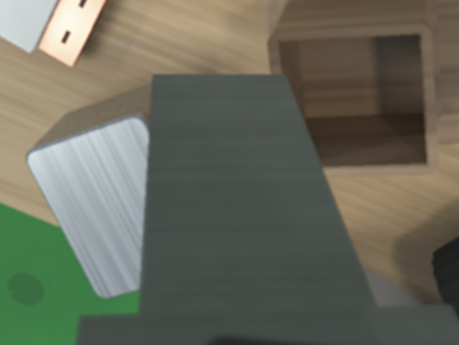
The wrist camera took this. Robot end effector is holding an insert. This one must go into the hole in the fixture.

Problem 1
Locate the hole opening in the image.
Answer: (353, 104)
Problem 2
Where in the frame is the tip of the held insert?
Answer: (217, 135)
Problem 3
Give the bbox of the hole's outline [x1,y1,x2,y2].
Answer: [277, 34, 427, 169]
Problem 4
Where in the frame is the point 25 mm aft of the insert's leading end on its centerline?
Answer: (225, 193)
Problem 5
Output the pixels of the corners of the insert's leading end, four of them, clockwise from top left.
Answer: (152, 73), (285, 74), (279, 193), (152, 194)
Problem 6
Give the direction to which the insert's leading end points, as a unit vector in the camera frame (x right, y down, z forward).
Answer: [-0.10, -0.31, 0.95]
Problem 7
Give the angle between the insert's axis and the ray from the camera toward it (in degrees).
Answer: 24
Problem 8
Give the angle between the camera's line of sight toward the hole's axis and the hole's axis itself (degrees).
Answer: 22
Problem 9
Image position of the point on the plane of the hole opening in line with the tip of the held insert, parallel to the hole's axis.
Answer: (234, 102)
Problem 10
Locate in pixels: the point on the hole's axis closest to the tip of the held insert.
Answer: (348, 138)
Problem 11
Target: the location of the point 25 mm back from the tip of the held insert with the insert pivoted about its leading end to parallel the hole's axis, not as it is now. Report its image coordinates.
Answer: (187, 194)
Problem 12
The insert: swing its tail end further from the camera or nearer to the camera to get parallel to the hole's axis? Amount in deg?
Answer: 5 degrees further
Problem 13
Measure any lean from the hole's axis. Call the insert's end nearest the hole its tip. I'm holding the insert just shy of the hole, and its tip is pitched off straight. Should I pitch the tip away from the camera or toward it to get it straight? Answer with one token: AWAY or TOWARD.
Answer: TOWARD
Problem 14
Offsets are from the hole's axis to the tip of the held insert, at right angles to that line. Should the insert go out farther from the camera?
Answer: No
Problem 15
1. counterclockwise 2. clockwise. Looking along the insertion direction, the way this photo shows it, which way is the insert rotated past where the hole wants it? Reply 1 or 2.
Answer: 2
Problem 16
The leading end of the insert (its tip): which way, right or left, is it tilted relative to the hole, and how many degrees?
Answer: Left, 14°
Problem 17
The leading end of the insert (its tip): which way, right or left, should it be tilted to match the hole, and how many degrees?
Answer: Right, 14°
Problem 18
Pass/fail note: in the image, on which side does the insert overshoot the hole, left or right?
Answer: Left
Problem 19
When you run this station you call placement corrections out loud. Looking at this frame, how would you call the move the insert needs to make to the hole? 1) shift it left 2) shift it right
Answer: 2
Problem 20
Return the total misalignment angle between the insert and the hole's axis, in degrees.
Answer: 15
